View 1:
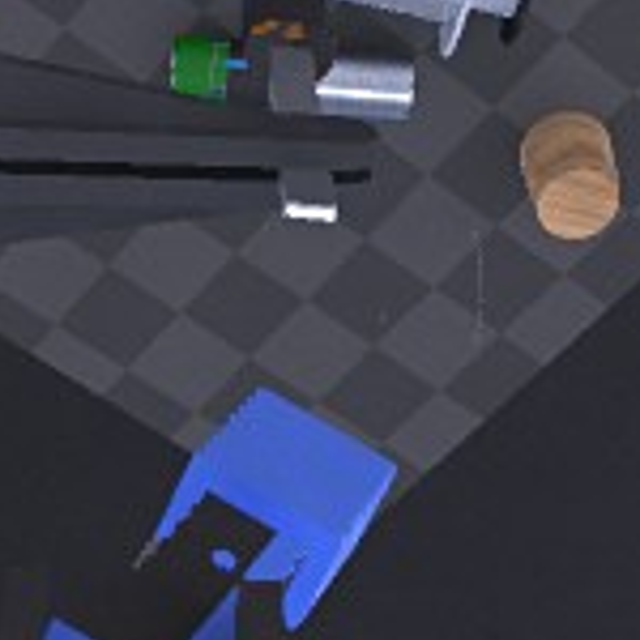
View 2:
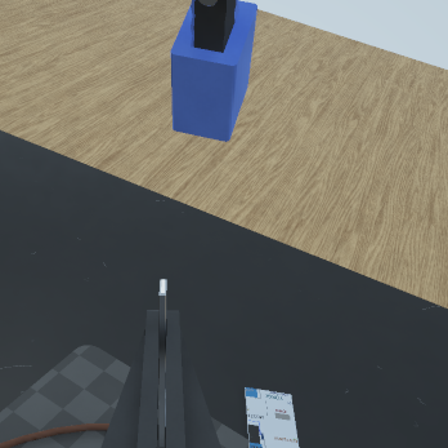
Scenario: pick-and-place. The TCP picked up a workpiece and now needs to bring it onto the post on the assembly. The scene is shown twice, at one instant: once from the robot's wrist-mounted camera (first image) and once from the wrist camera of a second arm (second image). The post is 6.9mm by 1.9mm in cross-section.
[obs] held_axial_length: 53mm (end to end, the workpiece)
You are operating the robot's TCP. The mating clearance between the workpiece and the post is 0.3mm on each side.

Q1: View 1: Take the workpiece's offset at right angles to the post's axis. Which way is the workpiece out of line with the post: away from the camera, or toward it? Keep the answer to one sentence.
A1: It is out of line away from the camera.
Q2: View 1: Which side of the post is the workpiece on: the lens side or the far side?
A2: the far side
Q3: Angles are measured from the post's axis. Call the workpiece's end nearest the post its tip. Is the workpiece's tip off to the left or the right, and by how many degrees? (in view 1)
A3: The right, 21°
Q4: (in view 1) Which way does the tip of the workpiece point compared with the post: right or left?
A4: Right
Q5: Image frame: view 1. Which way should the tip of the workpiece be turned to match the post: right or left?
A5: Left
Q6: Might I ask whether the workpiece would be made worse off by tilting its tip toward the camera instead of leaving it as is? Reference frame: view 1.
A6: No
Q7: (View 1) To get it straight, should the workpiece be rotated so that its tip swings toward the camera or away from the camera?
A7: Toward the camera
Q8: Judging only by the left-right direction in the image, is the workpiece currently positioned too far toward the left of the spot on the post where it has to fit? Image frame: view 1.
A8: Yes
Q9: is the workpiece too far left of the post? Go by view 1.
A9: yes
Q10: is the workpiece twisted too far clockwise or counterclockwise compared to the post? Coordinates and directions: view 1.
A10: clockwise
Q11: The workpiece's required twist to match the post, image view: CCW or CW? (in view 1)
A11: CCW
